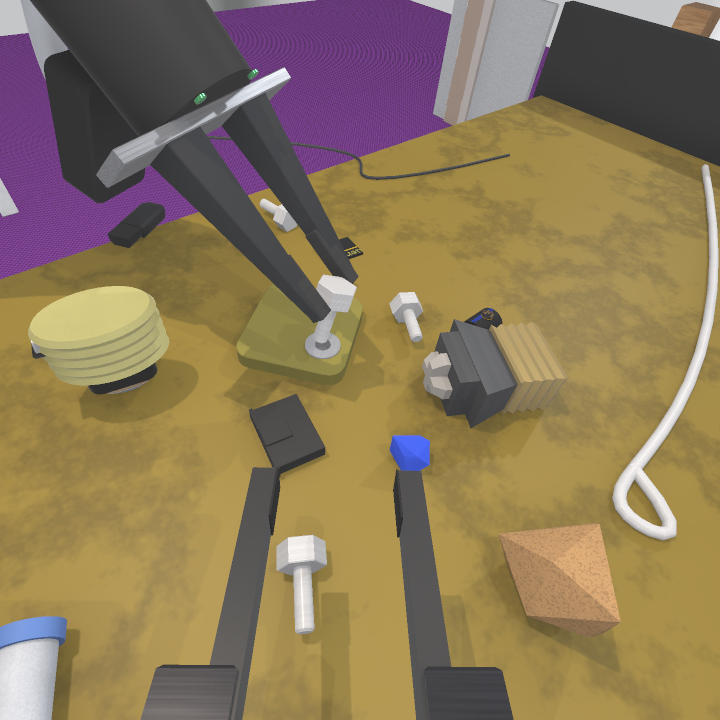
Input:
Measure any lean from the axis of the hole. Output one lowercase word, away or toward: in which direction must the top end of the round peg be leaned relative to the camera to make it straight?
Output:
toward
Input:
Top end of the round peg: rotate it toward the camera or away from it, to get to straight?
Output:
Toward
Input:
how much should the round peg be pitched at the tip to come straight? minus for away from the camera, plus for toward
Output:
-15°
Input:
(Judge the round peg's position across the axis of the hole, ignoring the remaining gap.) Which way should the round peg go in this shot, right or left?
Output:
It should go right.
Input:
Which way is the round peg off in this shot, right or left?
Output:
It's off to the left.
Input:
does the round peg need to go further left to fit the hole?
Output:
no
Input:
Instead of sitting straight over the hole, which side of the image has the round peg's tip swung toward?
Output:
Left
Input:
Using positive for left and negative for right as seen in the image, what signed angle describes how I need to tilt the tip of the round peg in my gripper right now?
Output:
-15°
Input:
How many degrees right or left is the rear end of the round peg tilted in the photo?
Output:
15° right.
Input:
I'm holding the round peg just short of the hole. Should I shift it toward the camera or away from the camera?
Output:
I should shift it away from the camera.
